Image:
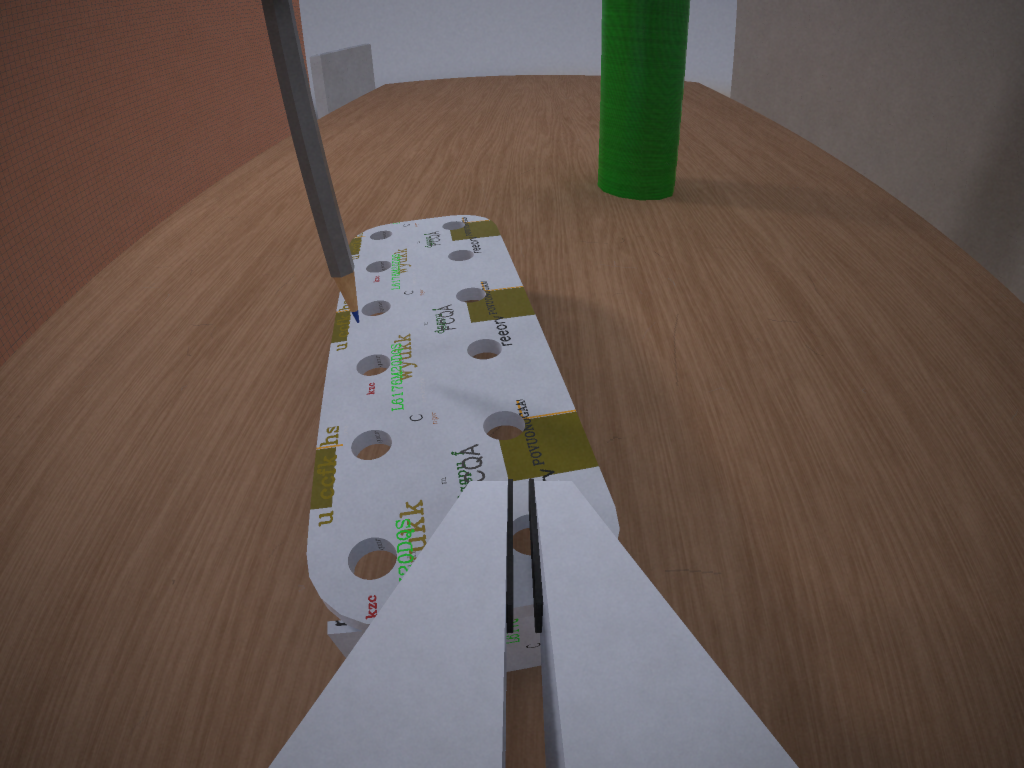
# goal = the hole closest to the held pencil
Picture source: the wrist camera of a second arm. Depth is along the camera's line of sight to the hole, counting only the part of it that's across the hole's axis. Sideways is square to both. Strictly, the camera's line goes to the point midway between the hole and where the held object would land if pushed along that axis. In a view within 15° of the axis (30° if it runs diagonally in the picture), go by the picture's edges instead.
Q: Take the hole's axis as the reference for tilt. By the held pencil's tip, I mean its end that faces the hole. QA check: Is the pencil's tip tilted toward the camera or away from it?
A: The tip is tilted 3° toward the camera.

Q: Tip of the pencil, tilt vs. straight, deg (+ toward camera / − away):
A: 3°

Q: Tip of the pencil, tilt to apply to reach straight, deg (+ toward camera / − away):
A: -3°

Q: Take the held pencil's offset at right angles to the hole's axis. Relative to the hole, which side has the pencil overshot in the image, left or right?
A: Left

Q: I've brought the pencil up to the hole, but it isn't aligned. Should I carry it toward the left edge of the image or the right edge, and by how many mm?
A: The right edge, 1.5 mm

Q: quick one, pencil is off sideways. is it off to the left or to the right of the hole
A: to the left

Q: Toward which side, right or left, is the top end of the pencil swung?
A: left

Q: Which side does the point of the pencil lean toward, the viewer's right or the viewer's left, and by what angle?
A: The viewer's right, 4°

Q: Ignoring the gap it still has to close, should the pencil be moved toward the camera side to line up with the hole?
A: Yes
